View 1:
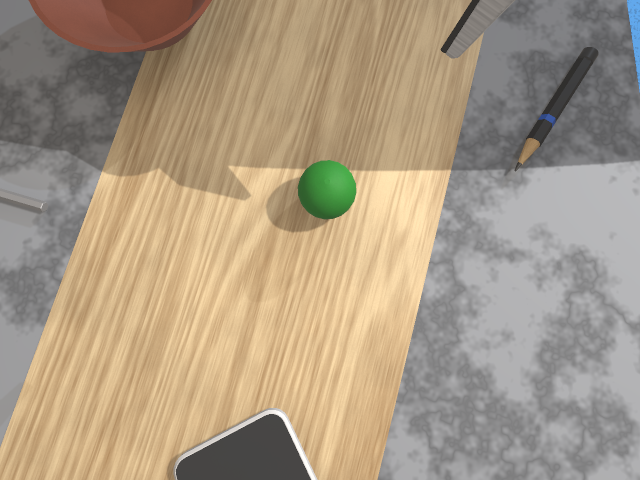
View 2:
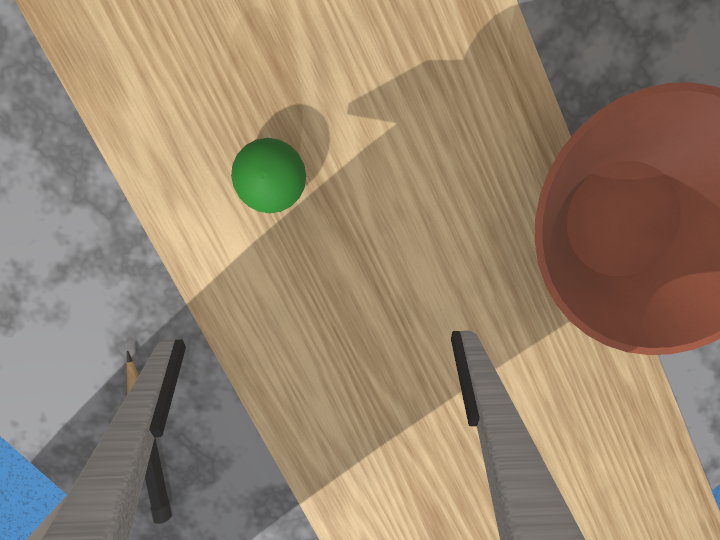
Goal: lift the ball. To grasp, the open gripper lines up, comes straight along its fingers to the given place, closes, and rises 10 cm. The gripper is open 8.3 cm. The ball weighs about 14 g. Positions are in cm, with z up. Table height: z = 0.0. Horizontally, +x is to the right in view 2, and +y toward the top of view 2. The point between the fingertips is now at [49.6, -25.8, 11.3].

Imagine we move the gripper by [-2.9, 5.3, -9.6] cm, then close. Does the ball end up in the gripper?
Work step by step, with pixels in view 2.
Open fingertips: [181, 175] and [353, 171]
Their height above the table: 1.7 cm
Way in: clear.
The fingers overlap it by 1.9 cm from their tips.
Width at the pads: 3.5 cm
Once gripped, the pads press on it head-on.
Weight: about 14 g
Center of mass: [269, 176]
The pads can hold that.
Answer: Yes

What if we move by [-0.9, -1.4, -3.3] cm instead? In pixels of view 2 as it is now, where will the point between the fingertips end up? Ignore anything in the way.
[300, 347]

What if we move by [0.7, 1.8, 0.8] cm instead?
[341, 286]

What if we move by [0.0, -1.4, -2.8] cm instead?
[323, 351]

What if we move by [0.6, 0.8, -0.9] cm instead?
[338, 307]
